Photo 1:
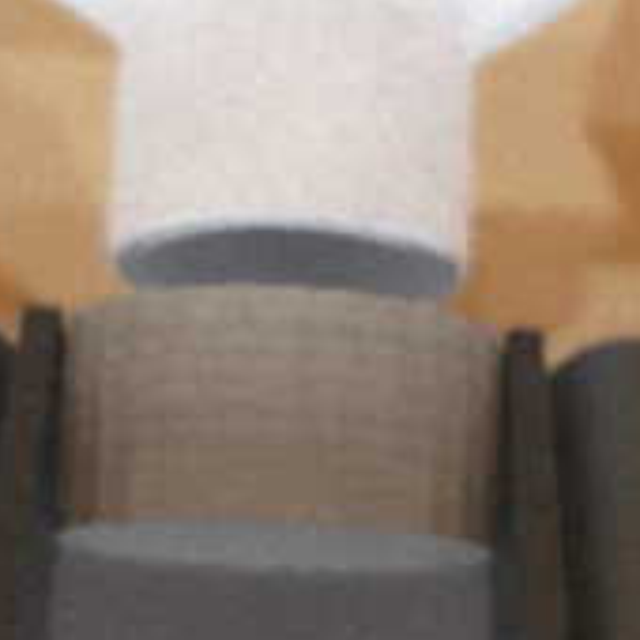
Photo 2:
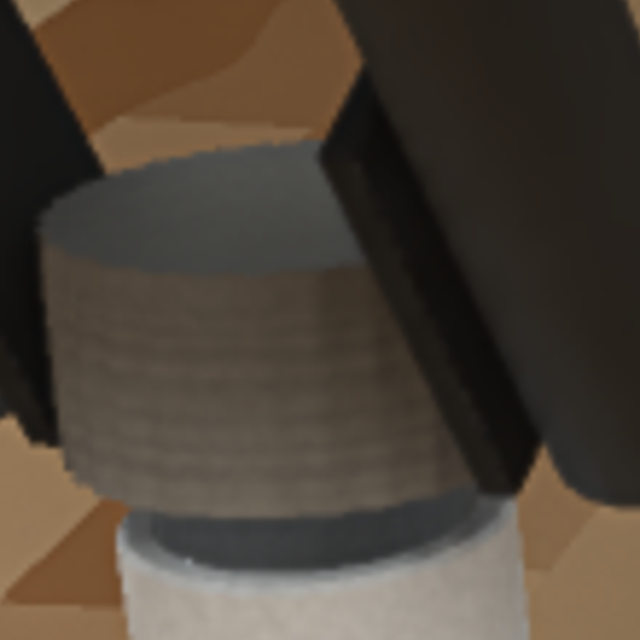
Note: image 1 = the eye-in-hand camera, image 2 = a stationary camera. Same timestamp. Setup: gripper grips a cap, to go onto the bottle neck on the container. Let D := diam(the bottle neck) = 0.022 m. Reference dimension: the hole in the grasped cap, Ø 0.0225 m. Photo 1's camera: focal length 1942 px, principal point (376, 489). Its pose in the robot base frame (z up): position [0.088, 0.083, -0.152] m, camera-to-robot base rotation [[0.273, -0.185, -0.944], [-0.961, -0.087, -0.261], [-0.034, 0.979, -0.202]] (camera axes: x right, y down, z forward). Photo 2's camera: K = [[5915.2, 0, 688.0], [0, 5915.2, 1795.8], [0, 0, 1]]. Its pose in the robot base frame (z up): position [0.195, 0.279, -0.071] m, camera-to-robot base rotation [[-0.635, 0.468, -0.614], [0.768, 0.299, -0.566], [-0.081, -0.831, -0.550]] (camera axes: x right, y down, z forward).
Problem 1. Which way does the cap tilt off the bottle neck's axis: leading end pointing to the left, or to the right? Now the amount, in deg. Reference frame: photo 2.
left, 2°
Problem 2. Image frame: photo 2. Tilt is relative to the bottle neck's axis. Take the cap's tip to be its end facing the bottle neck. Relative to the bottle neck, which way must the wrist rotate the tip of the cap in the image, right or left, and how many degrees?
Right, 2 degrees
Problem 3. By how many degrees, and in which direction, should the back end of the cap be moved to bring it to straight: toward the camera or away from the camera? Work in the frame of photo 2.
3°, toward the camera
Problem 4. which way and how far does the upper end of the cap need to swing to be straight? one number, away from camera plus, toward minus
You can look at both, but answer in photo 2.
-3°
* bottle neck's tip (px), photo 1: (287, 275)
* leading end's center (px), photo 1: (284, 337)
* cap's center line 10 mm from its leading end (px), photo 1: (277, 500)
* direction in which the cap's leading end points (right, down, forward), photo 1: [0.04, -0.99, 0.14]
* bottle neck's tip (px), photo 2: (315, 510)
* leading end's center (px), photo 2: (305, 441)
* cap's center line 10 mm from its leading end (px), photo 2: (288, 258)
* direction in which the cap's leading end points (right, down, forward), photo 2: [0.05, 0.86, 0.50]
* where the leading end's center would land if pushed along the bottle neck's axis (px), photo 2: (313, 511)
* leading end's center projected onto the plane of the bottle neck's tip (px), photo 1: (287, 274)
